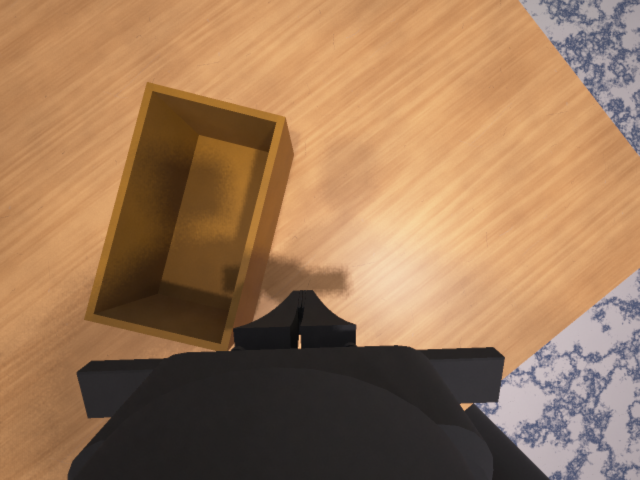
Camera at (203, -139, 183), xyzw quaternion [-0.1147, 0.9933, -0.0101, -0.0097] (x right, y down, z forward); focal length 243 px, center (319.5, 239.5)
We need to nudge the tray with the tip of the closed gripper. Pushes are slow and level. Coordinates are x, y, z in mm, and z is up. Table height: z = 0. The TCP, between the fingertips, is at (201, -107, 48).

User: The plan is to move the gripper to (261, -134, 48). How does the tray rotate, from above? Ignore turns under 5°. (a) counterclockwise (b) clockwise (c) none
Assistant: c

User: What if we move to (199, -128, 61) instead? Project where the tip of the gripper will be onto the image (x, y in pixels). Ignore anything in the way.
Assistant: (315, 267)

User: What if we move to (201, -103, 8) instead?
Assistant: (304, 293)
